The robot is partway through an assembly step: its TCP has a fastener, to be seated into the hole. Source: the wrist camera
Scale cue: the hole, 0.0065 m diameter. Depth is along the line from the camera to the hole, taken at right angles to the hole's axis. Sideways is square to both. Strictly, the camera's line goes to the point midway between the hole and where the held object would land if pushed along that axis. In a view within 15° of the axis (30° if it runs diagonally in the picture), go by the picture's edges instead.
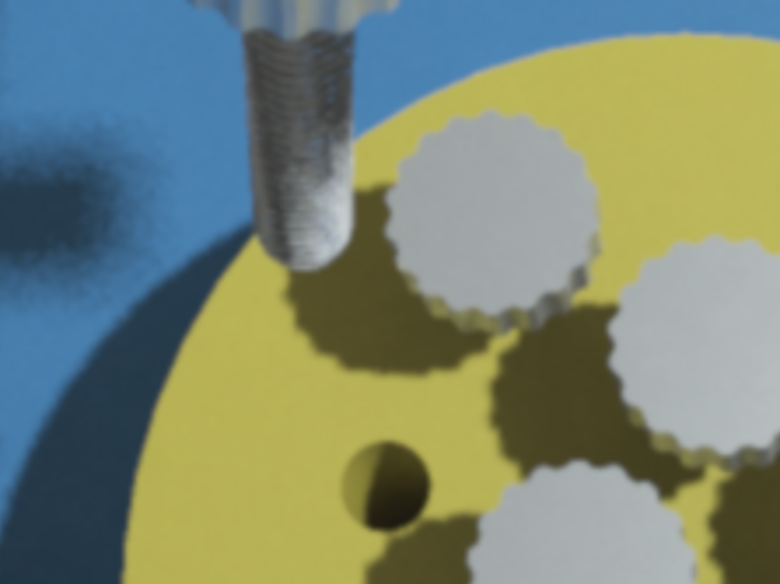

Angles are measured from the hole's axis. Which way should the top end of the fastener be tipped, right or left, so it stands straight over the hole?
It should be tipped left.
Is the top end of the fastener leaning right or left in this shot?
Right.
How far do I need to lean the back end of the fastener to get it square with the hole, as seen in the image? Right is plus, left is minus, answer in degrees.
-10.3°
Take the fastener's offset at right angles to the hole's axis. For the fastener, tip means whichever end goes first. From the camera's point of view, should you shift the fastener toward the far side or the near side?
The near side
